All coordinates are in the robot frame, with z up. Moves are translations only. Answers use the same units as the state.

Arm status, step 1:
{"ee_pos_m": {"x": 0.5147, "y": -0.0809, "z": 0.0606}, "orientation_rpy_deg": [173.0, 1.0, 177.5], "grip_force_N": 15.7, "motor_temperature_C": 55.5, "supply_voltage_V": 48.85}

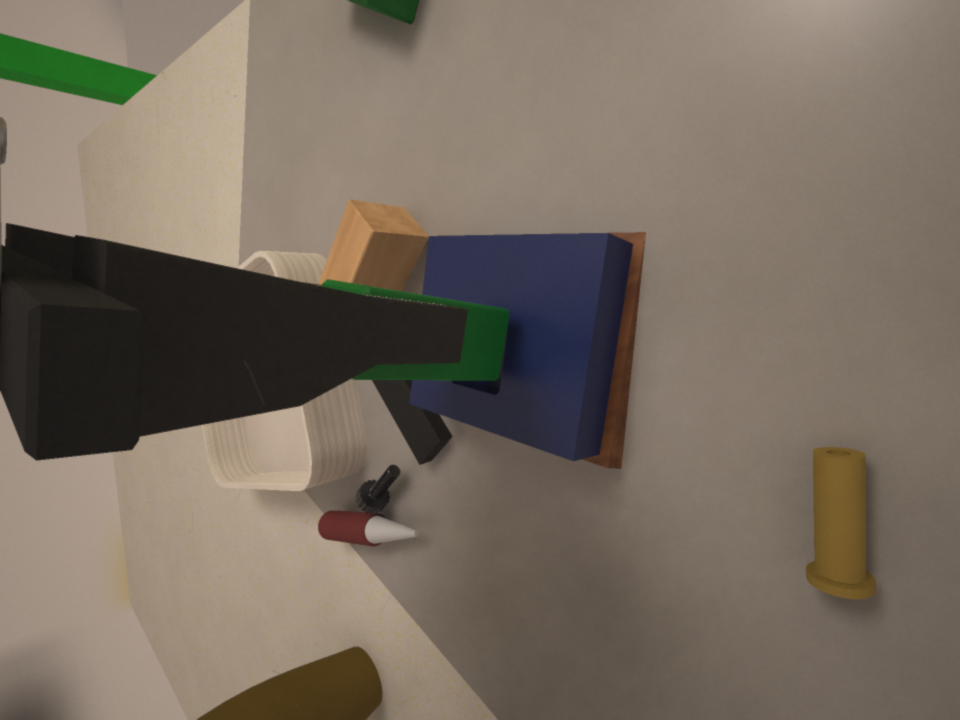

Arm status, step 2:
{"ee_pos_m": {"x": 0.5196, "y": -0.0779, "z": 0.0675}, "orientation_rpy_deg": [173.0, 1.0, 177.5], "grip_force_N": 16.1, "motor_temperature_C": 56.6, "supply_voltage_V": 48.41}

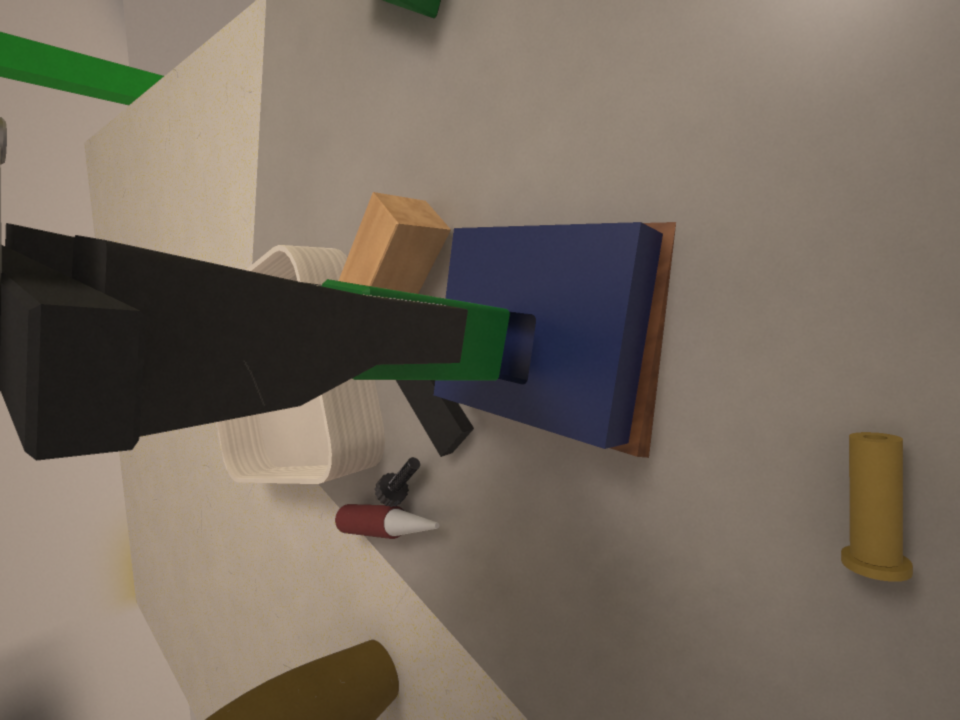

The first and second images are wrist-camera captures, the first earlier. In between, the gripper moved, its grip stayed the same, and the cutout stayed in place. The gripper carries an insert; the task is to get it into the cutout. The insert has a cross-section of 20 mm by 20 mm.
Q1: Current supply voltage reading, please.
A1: 48.41 V
